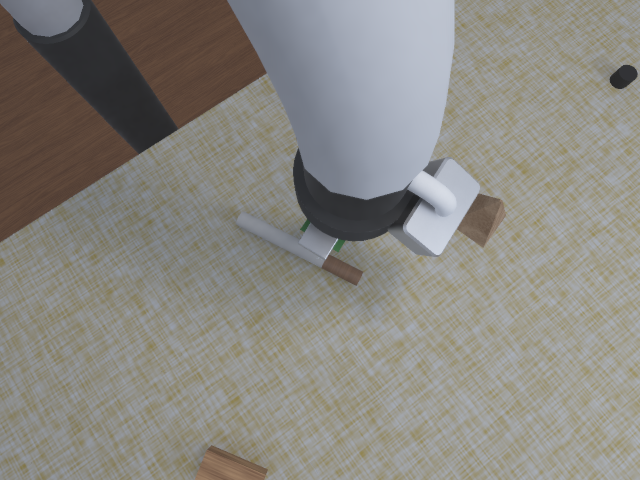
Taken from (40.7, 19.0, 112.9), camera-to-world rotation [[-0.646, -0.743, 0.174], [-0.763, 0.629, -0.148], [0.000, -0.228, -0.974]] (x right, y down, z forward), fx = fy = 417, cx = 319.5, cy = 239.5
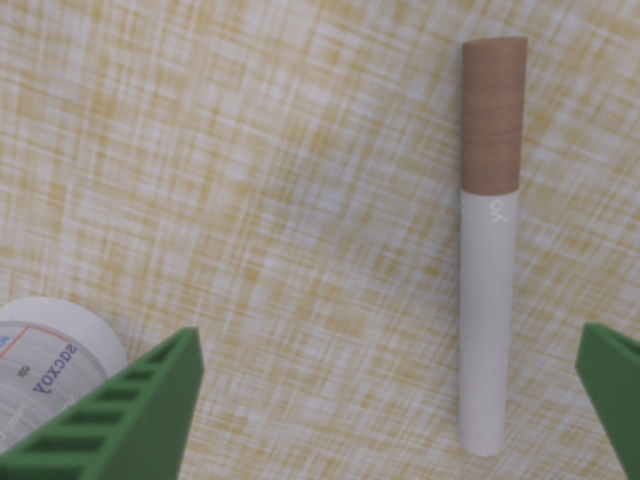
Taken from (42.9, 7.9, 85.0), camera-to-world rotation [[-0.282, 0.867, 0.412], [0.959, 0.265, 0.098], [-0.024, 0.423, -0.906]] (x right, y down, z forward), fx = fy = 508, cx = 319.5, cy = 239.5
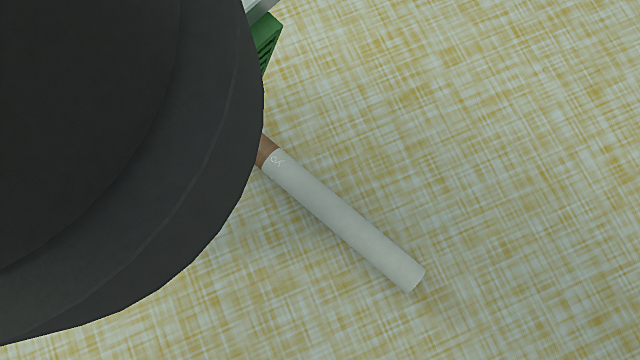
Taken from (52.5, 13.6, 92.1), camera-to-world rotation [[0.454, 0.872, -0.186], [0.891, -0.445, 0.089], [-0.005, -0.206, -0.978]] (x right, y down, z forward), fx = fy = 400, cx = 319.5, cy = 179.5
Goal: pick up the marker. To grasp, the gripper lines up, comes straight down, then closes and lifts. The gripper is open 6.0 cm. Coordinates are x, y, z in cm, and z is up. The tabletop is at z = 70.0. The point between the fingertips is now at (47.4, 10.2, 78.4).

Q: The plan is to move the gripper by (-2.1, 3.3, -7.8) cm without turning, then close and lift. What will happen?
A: It's held firmly, and lifts cleanly.

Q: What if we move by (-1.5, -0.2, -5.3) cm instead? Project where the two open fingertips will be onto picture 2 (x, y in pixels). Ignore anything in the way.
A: (254, 163) and (504, 158)

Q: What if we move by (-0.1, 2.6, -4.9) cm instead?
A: (347, 250) and (588, 246)
